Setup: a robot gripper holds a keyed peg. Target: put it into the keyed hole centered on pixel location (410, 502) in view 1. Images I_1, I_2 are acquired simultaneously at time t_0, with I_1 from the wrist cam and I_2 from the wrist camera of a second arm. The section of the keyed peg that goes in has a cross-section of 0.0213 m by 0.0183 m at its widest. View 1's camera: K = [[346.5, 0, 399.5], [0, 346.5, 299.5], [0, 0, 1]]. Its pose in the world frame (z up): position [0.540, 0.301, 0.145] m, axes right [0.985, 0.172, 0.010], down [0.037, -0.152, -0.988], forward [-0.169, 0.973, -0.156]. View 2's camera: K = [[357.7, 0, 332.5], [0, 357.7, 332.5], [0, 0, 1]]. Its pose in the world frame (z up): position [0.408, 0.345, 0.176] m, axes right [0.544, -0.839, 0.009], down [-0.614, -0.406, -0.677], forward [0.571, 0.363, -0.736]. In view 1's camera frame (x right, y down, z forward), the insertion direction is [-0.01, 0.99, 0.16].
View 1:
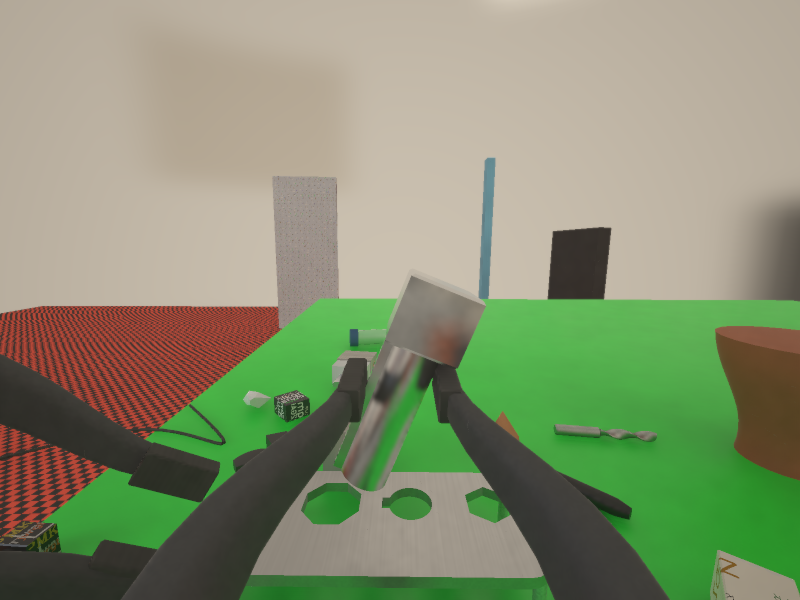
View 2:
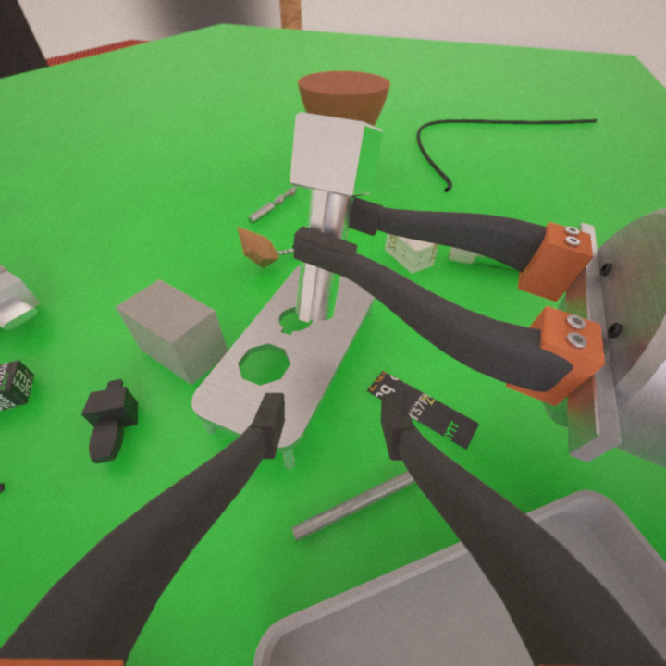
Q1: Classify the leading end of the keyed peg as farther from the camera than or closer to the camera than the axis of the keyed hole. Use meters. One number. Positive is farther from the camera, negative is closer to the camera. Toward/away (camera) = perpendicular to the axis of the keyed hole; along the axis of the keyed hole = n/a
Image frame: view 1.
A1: -0.022
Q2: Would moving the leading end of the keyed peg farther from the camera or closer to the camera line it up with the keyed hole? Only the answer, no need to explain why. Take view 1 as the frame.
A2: Farther
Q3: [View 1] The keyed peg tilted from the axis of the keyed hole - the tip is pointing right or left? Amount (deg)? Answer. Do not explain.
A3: 21.5° left
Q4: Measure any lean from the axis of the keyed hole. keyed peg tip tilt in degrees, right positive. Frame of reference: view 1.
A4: -21.5
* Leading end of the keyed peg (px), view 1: [363, 472]
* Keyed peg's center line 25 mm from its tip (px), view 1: [388, 416]
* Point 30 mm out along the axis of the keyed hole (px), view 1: [411, 442]
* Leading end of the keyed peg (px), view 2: [314, 311]
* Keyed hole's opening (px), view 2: [295, 318]
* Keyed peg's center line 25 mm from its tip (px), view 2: [322, 260]
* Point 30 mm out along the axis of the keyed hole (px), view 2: [292, 278]
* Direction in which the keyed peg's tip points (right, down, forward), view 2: [-0.15, 0.88, 0.46]
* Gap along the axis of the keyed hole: 0.031 m
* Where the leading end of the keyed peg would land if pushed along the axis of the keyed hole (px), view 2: [316, 353]
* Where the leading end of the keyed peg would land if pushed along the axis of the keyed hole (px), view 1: [364, 543]
